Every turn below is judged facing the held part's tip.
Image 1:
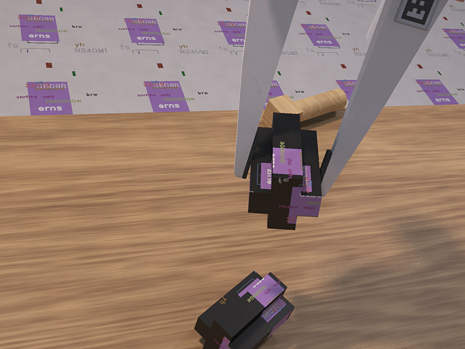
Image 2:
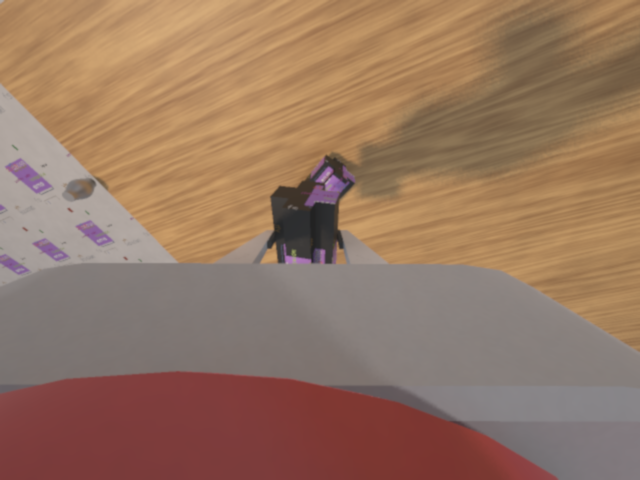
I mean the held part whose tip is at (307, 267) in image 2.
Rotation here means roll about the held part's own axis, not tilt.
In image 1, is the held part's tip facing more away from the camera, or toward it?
toward

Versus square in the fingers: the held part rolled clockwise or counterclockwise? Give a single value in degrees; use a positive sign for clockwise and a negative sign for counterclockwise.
-13
